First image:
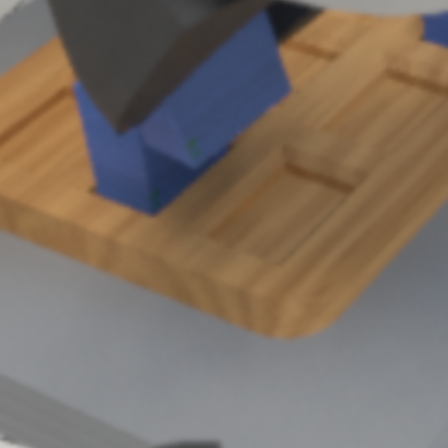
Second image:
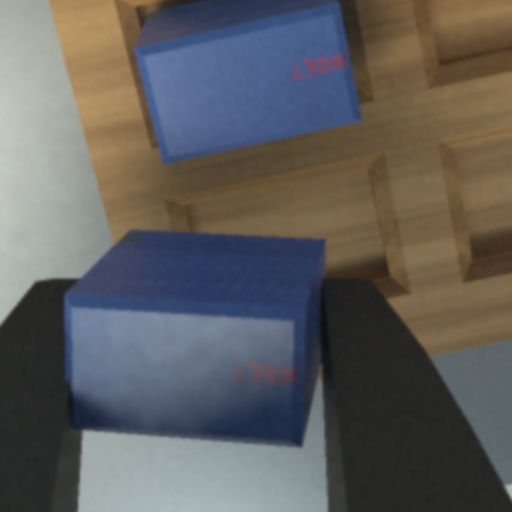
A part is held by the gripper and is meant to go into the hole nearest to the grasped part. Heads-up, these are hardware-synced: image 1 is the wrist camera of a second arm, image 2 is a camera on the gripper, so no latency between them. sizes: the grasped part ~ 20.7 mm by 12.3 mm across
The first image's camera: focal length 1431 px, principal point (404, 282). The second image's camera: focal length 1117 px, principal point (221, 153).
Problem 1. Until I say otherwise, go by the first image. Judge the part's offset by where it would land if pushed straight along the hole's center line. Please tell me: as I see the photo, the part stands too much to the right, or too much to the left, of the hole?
Too much to the left

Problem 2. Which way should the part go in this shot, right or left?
It should go right.

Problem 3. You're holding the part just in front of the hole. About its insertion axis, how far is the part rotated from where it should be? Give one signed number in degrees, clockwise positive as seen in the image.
+13°

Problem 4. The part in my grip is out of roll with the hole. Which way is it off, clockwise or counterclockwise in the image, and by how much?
Clockwise, by 13°.

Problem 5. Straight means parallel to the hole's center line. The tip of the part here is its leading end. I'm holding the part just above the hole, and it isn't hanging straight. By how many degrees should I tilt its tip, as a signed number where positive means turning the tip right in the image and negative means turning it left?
-11°

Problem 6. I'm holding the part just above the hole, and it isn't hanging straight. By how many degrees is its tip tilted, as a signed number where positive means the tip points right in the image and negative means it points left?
11°

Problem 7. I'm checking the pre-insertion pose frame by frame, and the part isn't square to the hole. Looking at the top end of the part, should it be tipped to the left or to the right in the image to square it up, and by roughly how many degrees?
To the right, about 11°

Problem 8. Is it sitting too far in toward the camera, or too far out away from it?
Too far in toward the camera

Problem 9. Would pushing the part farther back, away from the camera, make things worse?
No
